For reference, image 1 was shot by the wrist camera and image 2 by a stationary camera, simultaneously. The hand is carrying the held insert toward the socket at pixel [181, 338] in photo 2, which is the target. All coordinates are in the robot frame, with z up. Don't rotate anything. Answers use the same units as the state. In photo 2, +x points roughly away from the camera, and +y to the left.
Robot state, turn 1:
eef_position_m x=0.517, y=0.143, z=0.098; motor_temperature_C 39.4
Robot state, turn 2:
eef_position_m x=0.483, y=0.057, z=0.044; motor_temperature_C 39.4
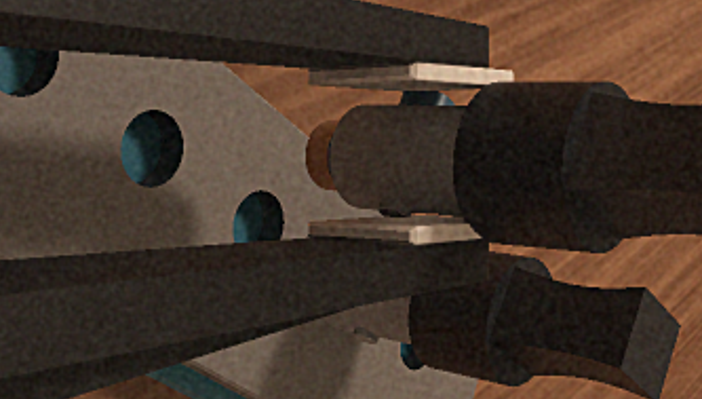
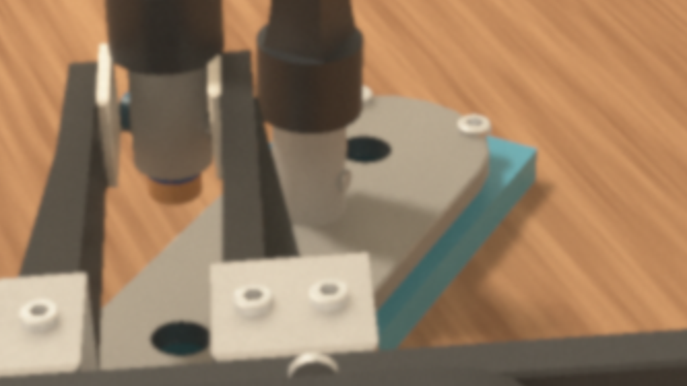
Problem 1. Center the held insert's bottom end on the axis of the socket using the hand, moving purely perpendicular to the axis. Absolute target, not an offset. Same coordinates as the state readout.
x=0.474, y=0.055, z=0.044

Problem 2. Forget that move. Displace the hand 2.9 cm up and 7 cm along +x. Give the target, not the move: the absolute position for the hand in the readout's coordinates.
x=0.553, y=0.057, z=0.073

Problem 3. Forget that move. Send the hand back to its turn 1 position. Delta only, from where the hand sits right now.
x=0.034, y=0.086, z=0.054
